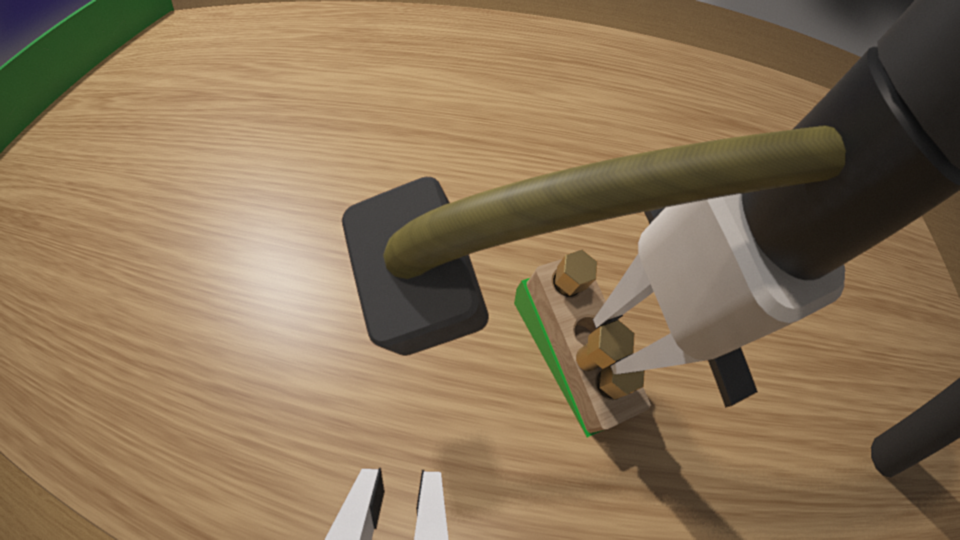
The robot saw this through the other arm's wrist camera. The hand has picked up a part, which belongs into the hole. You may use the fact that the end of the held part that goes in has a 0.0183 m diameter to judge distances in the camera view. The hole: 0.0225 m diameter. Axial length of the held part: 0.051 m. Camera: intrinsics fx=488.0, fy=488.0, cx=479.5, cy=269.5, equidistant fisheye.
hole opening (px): (590, 331)
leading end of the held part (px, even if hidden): (587, 358)
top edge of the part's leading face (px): (586, 347)
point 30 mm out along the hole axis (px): (606, 318)
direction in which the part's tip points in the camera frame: [-0.15, 0.38, 0.91]
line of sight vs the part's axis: 24°
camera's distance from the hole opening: 34.9 cm
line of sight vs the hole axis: 26°
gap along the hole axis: 0.1 mm
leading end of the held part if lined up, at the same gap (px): (590, 331)
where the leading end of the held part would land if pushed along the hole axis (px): (587, 358)

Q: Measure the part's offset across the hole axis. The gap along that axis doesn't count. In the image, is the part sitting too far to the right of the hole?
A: No

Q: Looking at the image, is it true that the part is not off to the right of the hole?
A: Yes

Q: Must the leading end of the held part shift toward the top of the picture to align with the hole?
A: yes
